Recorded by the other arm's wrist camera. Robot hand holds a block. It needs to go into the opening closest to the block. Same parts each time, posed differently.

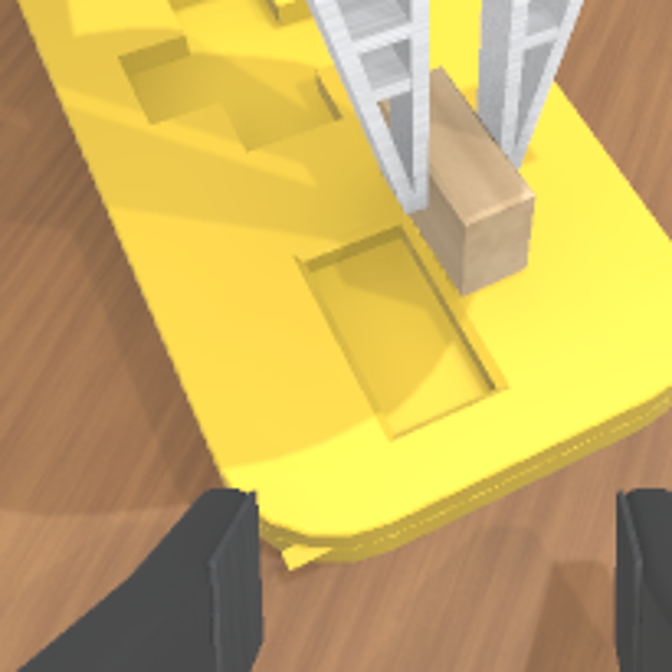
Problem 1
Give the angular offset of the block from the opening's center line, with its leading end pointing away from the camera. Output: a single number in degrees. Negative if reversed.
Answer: 0
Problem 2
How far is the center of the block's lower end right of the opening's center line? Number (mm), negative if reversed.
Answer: 9
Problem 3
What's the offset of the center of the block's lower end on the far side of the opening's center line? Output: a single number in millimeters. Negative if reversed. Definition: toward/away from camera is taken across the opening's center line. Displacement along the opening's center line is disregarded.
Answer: 19
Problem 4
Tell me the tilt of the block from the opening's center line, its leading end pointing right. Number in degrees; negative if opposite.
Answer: 0
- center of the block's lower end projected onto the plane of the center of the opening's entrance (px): (451, 220)

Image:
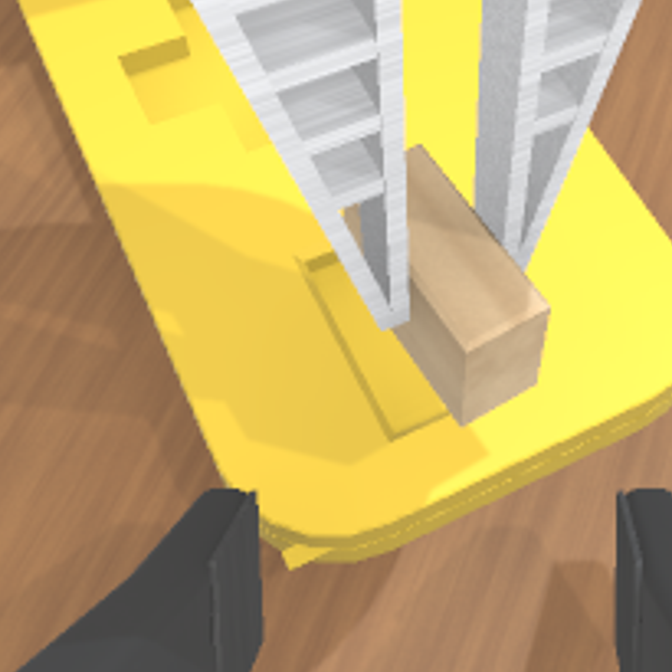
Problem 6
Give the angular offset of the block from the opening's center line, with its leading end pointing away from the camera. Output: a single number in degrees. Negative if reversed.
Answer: 0
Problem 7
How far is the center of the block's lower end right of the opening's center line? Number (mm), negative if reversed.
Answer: 6
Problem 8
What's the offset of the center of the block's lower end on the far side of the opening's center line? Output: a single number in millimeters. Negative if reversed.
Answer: -14
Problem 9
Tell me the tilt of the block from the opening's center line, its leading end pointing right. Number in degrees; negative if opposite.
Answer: -1
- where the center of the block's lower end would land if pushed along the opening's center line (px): (438, 395)

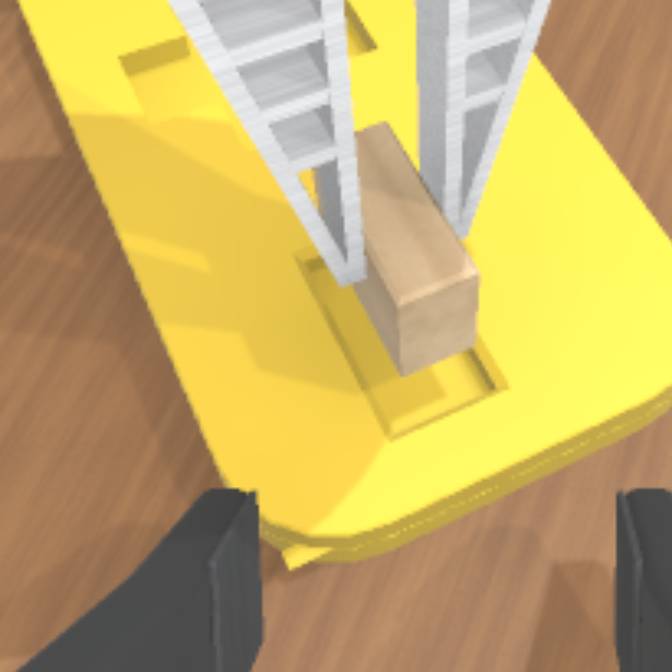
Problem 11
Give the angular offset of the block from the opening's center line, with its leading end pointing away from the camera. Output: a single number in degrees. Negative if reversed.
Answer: 0
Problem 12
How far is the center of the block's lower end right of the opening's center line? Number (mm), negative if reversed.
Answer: 0
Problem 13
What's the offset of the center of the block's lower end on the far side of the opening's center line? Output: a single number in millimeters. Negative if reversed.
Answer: 0
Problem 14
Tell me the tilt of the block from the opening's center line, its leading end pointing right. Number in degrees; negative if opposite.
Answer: 0
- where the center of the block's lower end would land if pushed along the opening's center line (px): (397, 318)

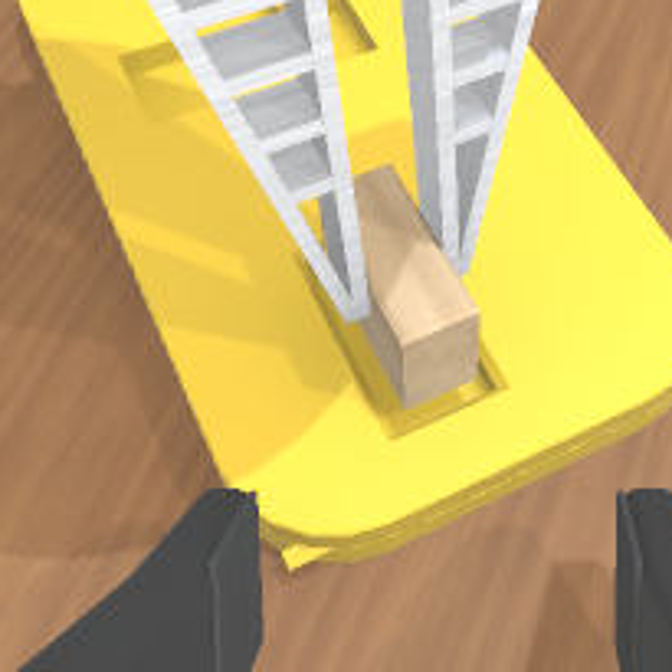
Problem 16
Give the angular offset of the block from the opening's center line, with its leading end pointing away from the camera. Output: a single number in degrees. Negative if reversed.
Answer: 0
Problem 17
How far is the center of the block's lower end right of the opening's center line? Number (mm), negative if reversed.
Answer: 0
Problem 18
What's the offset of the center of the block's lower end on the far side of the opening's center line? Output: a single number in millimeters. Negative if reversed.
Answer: -1
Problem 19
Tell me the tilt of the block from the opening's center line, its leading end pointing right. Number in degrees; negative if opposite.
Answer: 0
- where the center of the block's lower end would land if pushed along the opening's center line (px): (400, 323)

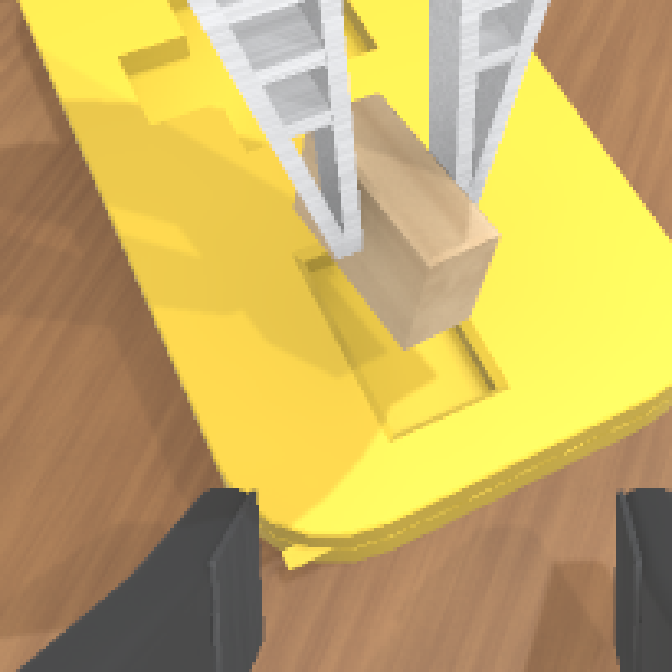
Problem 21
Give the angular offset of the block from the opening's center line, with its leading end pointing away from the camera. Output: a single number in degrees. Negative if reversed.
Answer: -4
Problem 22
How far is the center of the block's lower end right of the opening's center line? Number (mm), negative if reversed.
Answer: -2
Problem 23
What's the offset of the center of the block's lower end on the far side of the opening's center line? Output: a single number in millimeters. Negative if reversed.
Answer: 2
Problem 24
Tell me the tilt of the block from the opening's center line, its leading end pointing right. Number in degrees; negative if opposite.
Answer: -11
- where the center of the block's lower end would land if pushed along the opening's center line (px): (382, 310)

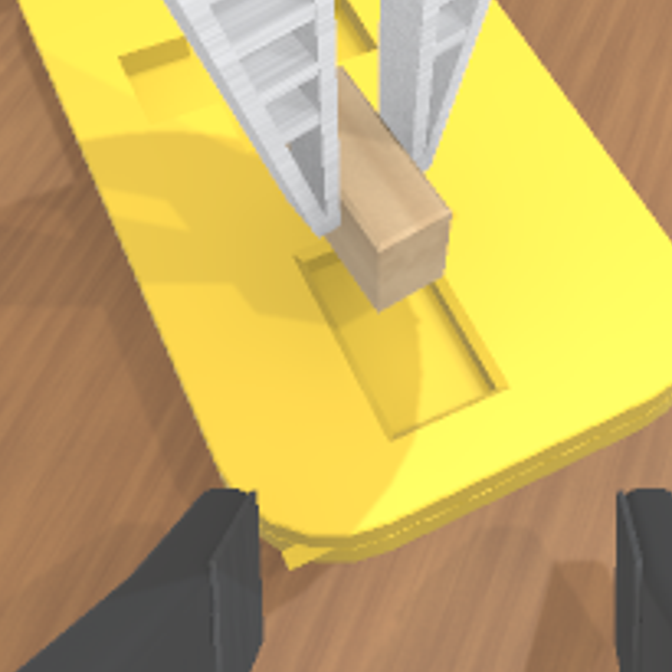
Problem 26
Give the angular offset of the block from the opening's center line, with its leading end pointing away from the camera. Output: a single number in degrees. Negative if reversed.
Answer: 6
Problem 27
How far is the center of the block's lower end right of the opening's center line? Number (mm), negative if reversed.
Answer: -5
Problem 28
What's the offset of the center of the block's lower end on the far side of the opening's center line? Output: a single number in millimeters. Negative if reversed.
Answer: 12
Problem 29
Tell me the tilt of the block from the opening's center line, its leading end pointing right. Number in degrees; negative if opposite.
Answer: -2
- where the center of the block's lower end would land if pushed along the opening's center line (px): (363, 255)

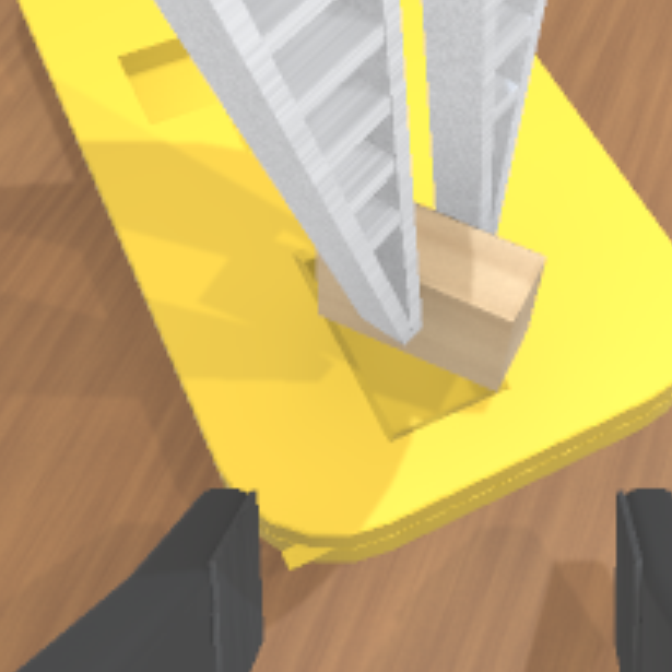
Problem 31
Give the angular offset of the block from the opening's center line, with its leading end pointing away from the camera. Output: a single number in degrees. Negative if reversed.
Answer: -1
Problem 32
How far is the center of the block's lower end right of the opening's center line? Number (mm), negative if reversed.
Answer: 4
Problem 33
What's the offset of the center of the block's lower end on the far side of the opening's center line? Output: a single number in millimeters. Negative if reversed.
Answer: -5
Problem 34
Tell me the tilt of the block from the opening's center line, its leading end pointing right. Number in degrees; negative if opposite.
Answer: -4
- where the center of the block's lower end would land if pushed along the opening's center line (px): (424, 344)

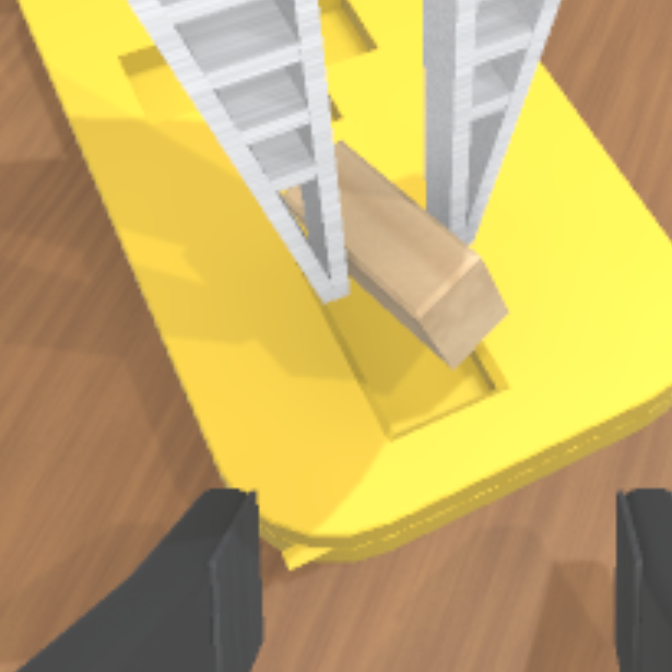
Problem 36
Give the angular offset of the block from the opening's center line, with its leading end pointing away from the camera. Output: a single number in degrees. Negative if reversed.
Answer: 8
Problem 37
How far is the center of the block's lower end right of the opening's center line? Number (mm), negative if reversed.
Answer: 3
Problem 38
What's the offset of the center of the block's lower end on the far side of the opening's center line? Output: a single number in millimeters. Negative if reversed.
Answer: 1
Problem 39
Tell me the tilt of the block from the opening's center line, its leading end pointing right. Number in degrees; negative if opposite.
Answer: 15
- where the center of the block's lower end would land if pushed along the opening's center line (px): (417, 310)
